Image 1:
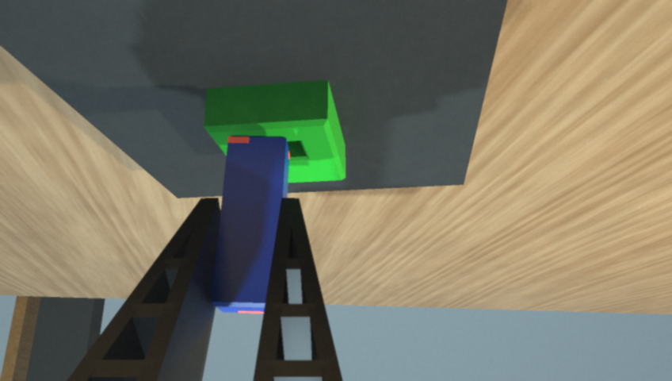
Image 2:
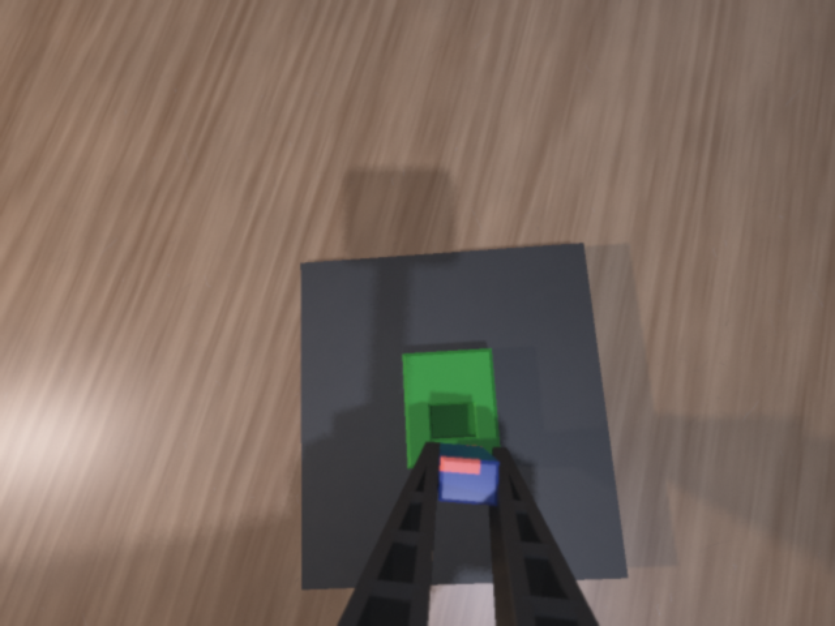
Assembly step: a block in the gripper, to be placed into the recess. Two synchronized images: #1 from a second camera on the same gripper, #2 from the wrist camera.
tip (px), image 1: (260,143)
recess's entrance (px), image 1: (276,152)
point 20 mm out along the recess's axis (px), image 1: (273,216)
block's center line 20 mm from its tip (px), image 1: (254,213)
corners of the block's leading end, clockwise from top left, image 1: (232,135), (283,136), (286,151), (238,149)
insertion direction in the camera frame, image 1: [0.00, -0.94, 0.35]
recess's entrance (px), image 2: (453,421)
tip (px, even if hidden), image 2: (459,460)
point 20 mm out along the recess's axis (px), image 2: (454,423)
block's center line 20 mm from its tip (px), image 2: (462,468)
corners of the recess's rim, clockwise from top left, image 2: (430,405), (473,403), (476,436), (432,439)
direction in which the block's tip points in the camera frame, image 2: [0.03, 0.19, 0.98]
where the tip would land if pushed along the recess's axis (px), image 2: (458,458)
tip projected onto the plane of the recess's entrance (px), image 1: (260,131)
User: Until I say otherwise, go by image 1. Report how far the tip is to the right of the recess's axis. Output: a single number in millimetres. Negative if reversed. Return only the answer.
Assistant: -5
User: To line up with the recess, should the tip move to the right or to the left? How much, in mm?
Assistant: 5 mm right
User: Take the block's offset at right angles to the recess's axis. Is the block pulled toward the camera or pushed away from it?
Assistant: pulled
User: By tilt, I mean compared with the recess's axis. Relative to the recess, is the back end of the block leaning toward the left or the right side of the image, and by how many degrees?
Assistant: Toward the left side, 2 degrees
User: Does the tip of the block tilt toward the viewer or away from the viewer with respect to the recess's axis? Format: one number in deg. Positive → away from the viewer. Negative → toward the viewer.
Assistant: 0
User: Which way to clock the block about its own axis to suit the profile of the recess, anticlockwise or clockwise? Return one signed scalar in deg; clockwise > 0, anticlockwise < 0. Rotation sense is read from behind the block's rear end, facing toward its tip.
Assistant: -7
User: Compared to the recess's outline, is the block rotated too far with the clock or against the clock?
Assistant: with
